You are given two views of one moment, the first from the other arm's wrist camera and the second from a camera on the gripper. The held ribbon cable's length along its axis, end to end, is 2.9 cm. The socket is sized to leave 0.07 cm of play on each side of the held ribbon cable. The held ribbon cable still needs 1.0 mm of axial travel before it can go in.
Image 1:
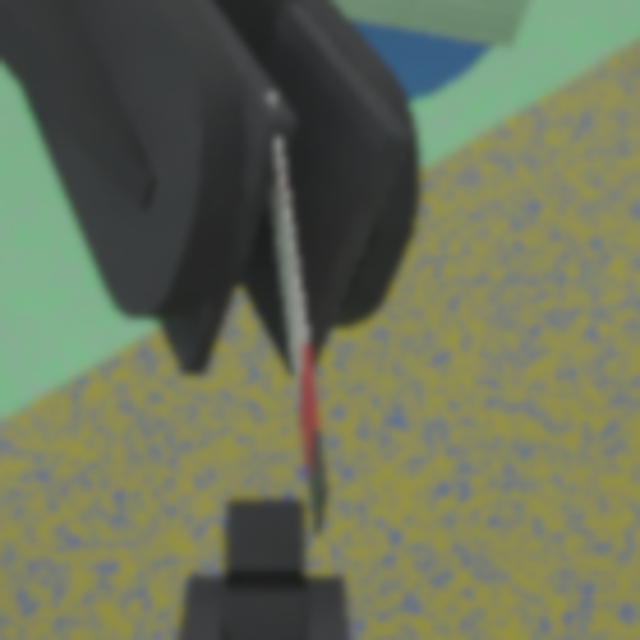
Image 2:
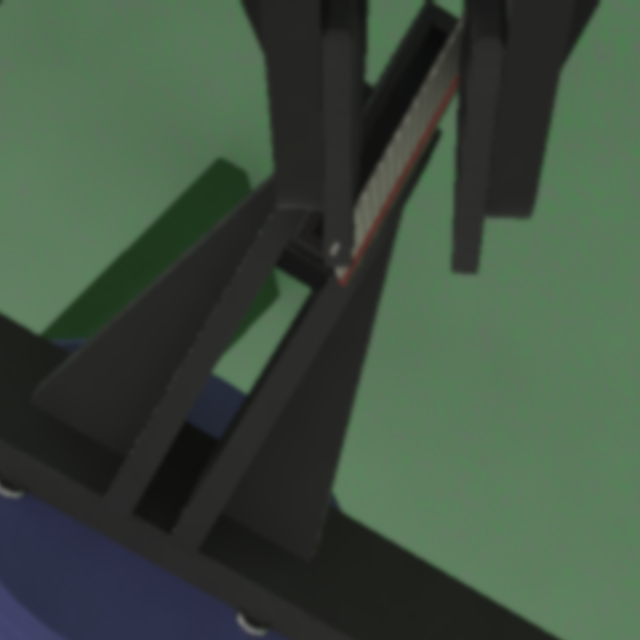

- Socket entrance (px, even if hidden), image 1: x=269, y=540
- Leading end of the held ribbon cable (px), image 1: x=321, y=515
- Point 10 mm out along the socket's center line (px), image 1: x=270, y=414
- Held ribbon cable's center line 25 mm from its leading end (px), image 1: x=278, y=198
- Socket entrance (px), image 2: x=383, y=133
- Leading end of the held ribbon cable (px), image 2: x=399, y=190
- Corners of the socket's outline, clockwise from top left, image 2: x=434, y=23, x=451, y=34, x=333, y=242, x=316, y=232
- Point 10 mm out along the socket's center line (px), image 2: x=400, y=111
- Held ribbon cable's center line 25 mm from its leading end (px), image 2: x=400, y=140
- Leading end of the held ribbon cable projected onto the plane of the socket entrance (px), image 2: x=397, y=192
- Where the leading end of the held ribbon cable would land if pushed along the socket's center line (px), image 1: x=321, y=528
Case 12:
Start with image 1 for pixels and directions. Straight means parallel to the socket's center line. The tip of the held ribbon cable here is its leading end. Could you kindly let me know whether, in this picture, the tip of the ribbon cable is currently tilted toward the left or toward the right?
The tip is tilted toward the right.
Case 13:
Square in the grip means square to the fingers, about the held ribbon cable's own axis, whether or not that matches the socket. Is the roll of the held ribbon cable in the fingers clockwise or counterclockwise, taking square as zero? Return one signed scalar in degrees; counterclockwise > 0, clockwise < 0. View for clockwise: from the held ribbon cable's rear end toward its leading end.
-27
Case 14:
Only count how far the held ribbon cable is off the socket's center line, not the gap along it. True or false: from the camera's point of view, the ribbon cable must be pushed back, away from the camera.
True
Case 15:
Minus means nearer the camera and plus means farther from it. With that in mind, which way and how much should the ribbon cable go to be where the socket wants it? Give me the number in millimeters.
+3.9 mm
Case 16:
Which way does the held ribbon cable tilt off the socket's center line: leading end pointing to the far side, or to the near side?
Far side
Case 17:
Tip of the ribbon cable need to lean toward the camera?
Yes
